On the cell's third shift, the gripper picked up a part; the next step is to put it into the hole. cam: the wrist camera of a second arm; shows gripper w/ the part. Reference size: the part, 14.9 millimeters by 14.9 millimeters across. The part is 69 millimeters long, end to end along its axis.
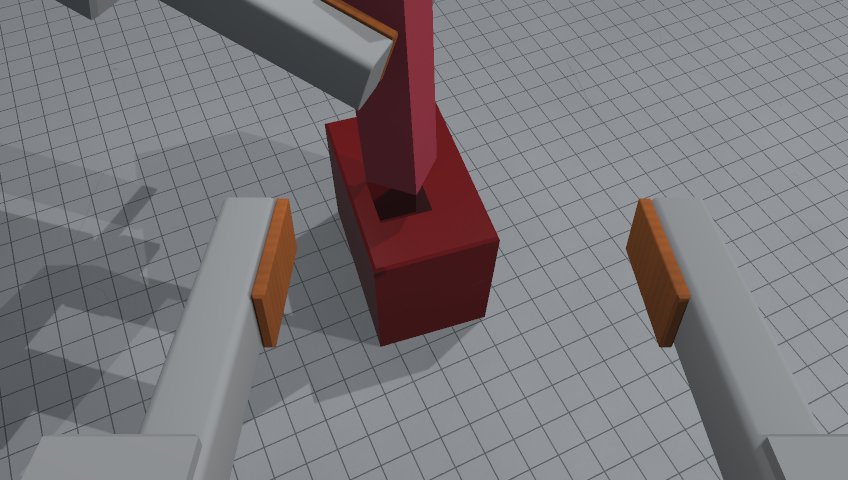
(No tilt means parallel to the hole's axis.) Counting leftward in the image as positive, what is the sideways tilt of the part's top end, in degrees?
3°
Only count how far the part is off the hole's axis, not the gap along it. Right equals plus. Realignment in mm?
-1 mm
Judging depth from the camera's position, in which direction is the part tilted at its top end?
Away from the camera's position
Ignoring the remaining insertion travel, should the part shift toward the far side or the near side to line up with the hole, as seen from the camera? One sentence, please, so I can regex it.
It should shift toward the near side.
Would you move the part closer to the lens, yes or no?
Yes
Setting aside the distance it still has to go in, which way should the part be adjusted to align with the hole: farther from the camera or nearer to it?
Nearer
